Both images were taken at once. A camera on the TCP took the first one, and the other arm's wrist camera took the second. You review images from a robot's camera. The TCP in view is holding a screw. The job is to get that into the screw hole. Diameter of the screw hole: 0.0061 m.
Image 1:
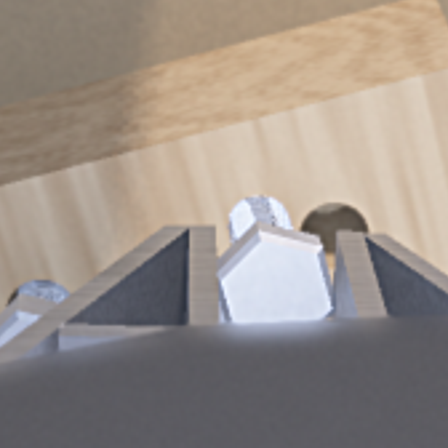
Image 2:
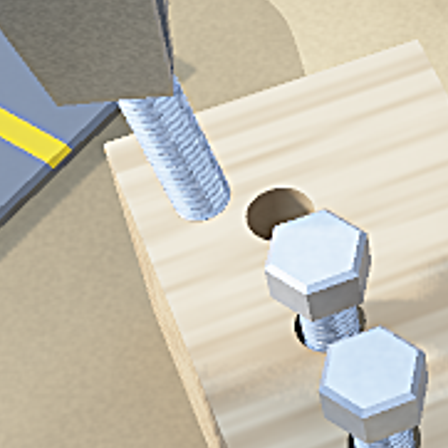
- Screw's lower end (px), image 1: (258, 224)
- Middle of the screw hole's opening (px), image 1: (334, 235)
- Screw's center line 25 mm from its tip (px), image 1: (275, 292)
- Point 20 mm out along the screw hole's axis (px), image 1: (350, 323)
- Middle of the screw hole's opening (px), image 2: (280, 214)
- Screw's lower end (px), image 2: (203, 199)
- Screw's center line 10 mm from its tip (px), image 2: (164, 123)
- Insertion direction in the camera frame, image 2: [0.00, 0.61, 0.79]
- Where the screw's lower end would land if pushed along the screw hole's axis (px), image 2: (224, 283)
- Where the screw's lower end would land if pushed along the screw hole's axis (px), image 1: (254, 178)
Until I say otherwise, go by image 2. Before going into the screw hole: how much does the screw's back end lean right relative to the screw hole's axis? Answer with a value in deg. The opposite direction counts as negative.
-8.7
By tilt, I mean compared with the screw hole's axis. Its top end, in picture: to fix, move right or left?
right
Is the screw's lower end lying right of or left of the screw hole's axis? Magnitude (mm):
Left, 6.1 mm
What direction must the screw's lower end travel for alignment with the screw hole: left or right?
Right
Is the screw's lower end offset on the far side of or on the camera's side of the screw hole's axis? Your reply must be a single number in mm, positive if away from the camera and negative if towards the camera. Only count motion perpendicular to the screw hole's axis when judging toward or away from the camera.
-6.3
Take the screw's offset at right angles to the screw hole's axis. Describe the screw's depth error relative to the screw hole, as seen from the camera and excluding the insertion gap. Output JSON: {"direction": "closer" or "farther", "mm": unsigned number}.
{"direction": "closer", "mm": 6.3}
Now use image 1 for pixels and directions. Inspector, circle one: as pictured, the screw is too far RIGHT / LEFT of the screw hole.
Left
